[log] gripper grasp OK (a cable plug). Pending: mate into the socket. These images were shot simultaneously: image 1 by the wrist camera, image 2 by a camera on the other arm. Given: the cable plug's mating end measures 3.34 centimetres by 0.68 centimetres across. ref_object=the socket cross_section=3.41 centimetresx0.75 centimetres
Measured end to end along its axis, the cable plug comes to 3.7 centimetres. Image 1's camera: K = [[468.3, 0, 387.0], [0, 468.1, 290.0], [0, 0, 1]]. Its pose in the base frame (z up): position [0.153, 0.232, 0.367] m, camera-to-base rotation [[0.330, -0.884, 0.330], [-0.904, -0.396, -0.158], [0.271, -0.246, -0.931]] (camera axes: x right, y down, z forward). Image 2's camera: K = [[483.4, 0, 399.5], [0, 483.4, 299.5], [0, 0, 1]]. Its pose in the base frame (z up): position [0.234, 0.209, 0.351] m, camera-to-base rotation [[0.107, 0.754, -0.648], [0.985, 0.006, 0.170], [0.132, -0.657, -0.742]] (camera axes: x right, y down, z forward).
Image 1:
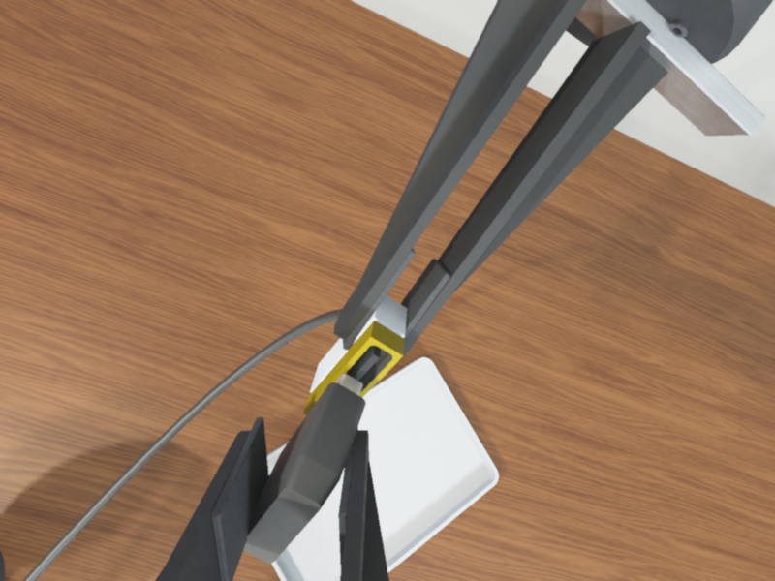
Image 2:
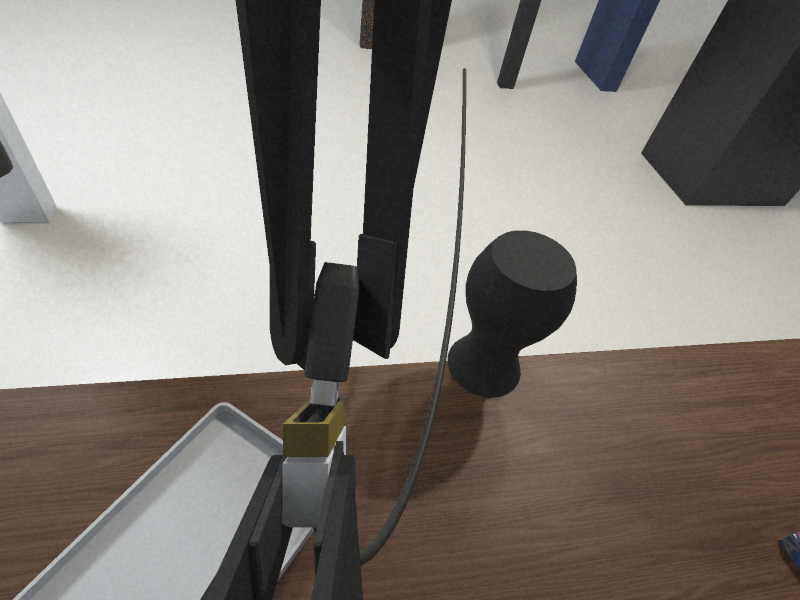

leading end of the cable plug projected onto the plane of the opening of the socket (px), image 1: [329, 408]
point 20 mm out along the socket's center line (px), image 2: [319, 333]
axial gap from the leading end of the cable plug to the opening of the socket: 2 mm
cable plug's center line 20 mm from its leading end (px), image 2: [335, 327]
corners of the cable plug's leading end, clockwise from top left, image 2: [319, 387], [339, 389], [335, 406], [309, 404]
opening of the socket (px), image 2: [319, 408]

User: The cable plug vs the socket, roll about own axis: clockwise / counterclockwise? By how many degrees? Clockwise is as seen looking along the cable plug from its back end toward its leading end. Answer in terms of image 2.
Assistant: 5° counterclockwise
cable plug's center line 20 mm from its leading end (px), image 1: [304, 467]
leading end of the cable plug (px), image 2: [326, 395]

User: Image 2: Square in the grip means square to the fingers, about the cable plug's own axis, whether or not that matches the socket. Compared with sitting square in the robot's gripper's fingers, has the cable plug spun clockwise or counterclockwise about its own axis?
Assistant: clockwise
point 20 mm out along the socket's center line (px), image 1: [338, 443]
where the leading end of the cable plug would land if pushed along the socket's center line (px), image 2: [326, 401]
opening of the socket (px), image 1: [350, 386]

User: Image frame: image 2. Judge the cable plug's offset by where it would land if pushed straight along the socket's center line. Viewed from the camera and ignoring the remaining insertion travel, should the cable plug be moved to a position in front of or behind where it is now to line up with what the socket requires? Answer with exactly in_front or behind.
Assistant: in_front

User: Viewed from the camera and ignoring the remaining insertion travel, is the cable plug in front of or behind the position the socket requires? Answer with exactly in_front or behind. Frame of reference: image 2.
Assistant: behind
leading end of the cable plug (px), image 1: [328, 412]

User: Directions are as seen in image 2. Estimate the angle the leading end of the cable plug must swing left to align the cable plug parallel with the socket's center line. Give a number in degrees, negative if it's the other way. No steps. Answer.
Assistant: -7

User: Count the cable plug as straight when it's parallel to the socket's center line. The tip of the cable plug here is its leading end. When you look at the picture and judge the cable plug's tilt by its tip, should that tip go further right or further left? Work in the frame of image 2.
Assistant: The tip should go further right.

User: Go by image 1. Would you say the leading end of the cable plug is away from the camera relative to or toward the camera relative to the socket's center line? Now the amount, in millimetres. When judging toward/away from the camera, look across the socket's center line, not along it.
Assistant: 11 mm away
